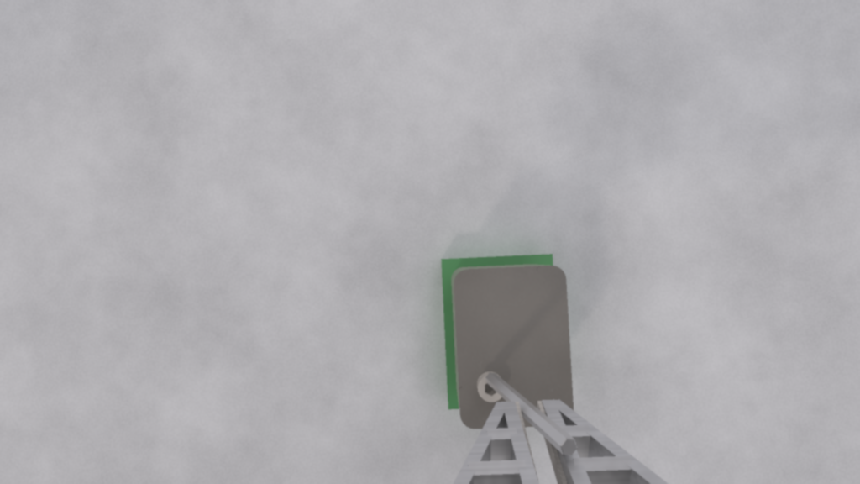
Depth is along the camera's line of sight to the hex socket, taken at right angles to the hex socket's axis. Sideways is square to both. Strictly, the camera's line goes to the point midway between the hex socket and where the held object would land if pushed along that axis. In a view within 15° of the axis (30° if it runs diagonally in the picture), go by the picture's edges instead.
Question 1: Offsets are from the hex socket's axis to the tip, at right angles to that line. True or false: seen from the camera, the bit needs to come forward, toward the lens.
False
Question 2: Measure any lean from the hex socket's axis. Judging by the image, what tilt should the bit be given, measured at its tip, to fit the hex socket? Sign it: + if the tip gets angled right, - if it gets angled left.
10°
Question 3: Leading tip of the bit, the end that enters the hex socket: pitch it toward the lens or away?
Away
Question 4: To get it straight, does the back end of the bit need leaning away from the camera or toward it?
Toward the camera
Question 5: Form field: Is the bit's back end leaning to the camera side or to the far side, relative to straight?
The back end leans 5° to the far side.
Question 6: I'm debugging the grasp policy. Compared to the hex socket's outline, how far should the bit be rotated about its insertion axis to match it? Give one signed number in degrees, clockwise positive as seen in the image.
16°
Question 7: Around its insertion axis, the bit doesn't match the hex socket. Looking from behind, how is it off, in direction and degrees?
Counter-clockwise by 16°
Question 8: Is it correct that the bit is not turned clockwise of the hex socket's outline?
Yes
